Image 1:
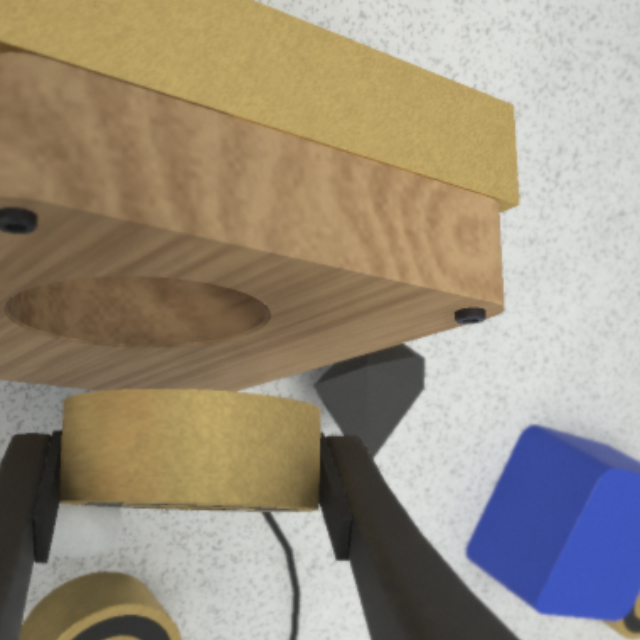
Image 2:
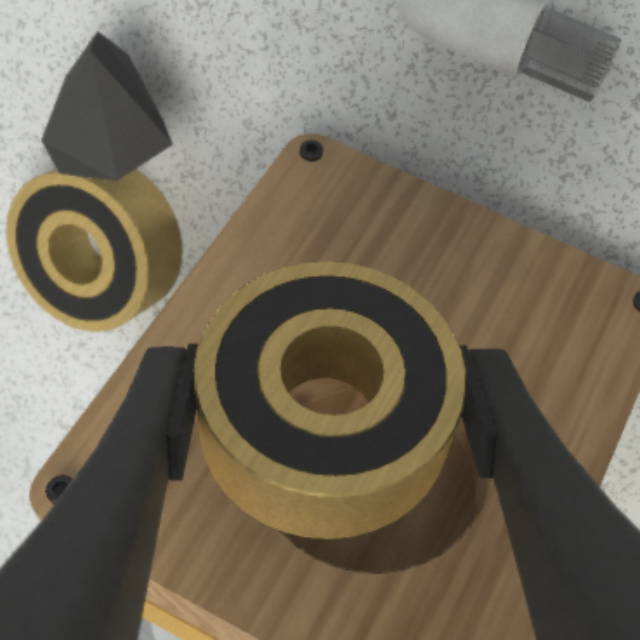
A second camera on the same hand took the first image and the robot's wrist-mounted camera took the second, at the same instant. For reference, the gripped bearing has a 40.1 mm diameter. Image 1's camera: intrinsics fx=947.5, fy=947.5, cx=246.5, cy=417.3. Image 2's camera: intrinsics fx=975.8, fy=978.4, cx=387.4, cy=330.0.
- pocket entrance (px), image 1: [139, 316]
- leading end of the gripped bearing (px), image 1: [193, 408]
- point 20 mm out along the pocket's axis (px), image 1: [138, 441]
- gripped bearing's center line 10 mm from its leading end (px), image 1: [190, 471]
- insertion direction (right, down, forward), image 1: [-0.01, -0.99, 0.16]
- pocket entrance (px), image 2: [372, 454]
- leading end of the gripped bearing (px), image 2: [326, 419]
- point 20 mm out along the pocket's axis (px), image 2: [381, 403]
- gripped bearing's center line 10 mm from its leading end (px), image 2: [330, 388]
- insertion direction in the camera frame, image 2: [-0.08, 0.51, 0.86]
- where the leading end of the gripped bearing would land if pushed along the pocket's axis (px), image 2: [323, 456]
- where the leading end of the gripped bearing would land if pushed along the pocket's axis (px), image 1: [193, 317]
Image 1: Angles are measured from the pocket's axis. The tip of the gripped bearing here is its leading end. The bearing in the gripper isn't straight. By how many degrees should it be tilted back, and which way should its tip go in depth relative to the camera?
3°, tip away from the camera
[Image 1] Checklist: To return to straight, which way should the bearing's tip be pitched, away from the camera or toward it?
The tip should be pitched 3° away from the camera.
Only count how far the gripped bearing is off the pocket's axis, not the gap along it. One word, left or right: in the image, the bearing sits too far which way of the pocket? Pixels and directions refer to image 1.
right
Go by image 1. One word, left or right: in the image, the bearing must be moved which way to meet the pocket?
left
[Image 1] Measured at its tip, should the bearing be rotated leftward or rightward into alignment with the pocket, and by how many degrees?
Leftward, 2°
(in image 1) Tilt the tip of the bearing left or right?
Left
